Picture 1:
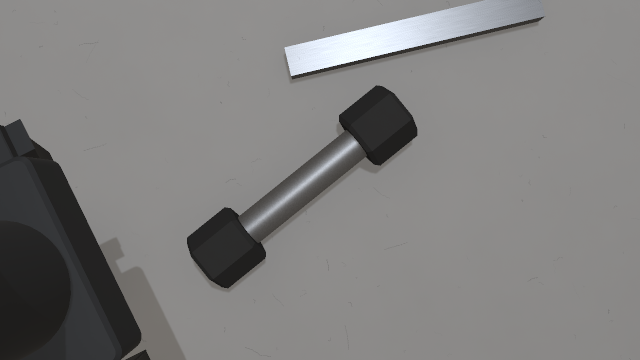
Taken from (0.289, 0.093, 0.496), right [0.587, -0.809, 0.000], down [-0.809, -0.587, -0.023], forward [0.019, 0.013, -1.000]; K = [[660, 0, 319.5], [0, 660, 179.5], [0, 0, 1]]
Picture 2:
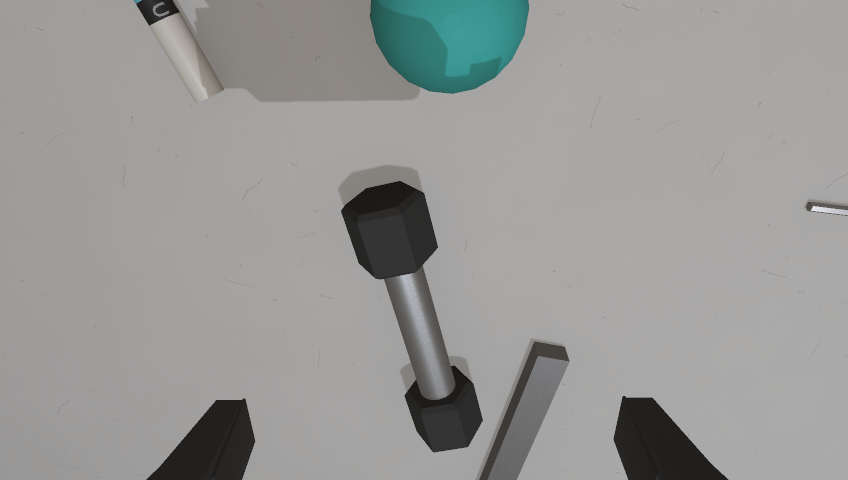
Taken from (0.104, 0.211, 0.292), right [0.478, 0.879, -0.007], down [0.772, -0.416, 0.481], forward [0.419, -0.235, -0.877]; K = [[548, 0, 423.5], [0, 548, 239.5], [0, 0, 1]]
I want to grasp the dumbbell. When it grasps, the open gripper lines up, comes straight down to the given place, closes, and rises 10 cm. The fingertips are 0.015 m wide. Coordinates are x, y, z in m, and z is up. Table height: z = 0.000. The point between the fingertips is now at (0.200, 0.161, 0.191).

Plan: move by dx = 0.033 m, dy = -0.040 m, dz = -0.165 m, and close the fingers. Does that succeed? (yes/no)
no
